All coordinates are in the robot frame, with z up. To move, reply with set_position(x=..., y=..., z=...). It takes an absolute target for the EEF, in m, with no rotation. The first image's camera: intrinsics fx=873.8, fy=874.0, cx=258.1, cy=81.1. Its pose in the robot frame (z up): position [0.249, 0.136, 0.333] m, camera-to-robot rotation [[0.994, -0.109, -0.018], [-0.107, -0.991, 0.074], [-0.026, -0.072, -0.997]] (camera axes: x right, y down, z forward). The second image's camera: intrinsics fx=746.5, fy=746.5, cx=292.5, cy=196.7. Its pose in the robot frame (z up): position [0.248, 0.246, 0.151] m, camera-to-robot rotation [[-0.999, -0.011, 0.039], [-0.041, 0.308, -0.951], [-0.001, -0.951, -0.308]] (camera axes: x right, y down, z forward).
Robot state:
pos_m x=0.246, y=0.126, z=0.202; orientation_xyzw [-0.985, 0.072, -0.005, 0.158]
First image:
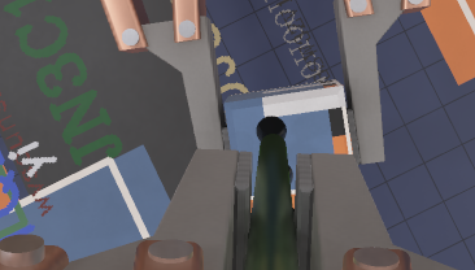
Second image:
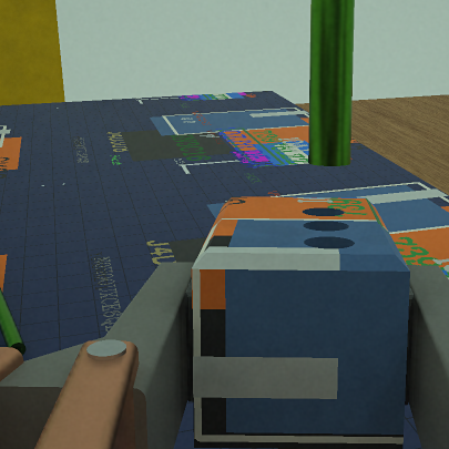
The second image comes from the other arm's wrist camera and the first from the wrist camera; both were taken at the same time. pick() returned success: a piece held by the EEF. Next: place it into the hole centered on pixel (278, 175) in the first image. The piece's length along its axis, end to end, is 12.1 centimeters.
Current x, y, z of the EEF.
x=0.246, y=0.126, z=0.202
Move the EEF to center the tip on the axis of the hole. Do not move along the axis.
set_position(x=0.246, y=0.117, z=0.201)
